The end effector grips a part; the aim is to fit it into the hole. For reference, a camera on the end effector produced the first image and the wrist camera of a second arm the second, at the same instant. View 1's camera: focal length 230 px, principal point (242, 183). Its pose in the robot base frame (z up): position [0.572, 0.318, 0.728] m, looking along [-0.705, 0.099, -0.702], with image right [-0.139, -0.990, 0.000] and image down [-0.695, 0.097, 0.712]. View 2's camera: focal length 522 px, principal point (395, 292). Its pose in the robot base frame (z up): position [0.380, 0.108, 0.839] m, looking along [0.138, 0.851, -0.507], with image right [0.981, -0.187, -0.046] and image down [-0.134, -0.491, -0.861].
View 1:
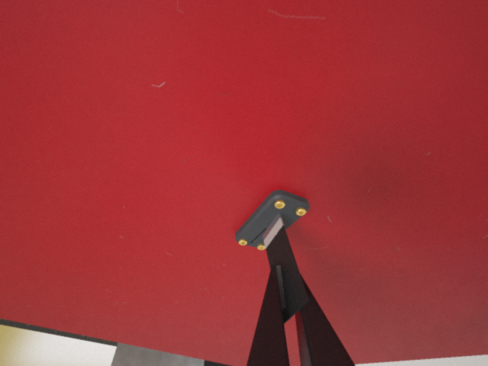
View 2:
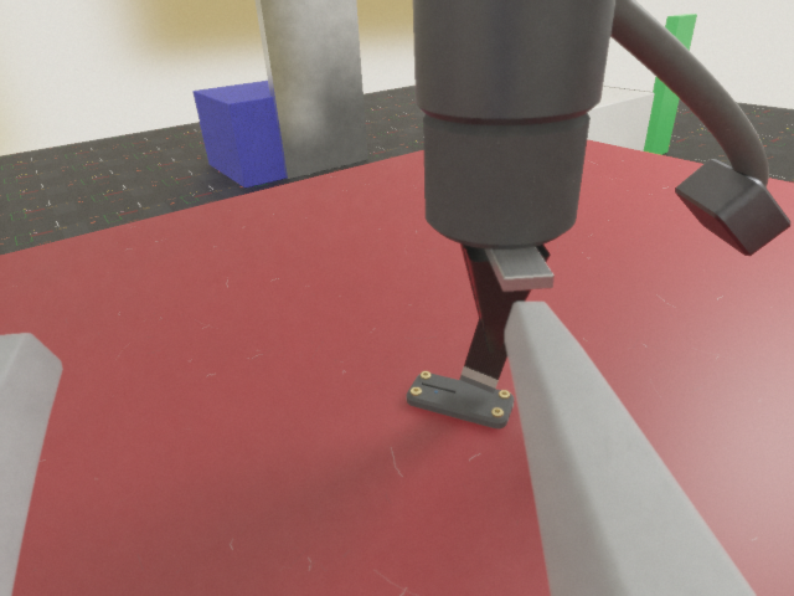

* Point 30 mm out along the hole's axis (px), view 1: (261, 281)
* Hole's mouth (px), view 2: (438, 387)
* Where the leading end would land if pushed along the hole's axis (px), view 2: (476, 392)
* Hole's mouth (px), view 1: (258, 236)
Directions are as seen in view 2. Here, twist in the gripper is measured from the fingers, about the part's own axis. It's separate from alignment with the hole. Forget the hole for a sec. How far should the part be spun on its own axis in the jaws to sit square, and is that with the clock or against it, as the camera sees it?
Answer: 25 degrees against the clock
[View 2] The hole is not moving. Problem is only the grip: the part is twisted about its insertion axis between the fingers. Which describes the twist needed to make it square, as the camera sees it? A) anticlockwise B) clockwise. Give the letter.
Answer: A
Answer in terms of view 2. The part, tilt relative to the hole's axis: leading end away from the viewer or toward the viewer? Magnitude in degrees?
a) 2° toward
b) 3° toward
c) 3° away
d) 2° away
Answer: c
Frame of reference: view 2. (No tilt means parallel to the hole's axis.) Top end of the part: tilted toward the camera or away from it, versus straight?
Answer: Toward
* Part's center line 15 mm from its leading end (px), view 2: (483, 366)
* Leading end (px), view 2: (476, 386)
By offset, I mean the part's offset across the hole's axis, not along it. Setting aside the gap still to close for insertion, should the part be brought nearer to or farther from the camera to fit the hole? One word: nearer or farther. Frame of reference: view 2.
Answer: farther
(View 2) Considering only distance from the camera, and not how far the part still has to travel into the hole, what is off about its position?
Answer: It is too close to the camera
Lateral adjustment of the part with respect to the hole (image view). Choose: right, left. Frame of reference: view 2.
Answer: Left
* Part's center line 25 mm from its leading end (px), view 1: (280, 259)
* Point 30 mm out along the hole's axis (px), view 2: (438, 344)
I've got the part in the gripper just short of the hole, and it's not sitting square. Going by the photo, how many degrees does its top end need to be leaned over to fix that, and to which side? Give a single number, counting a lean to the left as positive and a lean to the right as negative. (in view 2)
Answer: 12°
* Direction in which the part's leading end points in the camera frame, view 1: [-0.09, -0.55, 0.83]
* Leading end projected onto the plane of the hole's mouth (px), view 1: (270, 218)
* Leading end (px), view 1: (270, 224)
